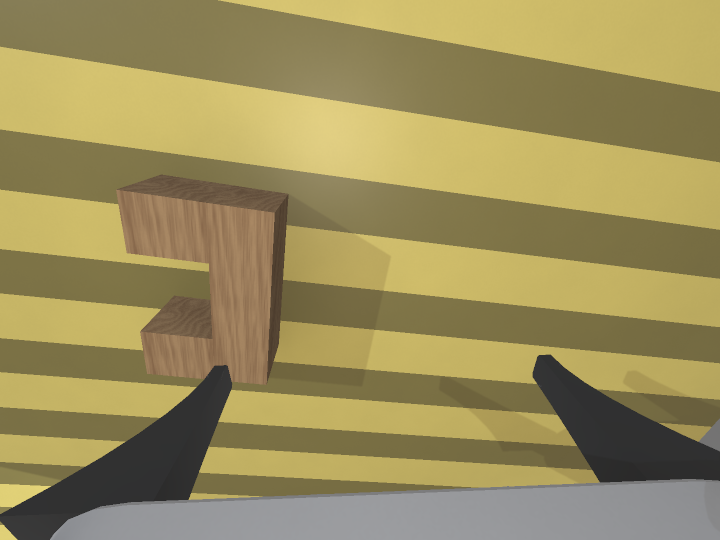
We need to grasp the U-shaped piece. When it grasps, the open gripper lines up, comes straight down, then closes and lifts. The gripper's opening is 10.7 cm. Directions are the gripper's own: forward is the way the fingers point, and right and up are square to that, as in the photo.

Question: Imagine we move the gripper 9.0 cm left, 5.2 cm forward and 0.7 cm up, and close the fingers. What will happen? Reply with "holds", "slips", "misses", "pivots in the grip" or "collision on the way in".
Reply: holds

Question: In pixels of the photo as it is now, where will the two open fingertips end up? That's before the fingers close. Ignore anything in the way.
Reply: (72, 289) and (298, 283)
